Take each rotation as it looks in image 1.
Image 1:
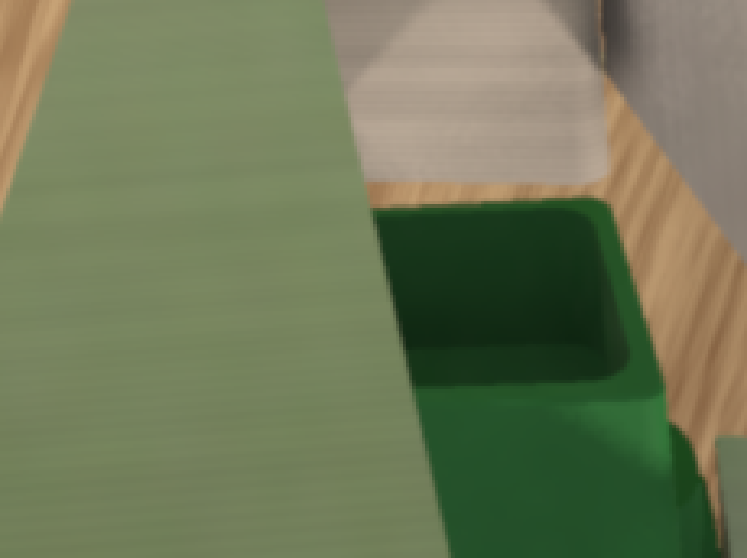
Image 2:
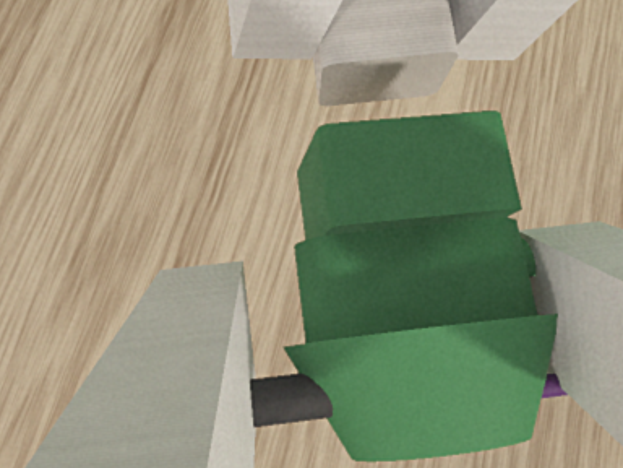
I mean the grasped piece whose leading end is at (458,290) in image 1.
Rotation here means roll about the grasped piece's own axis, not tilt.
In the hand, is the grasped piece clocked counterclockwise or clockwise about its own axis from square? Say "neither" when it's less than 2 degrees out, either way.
Counterclockwise
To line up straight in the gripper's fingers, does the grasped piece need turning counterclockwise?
No
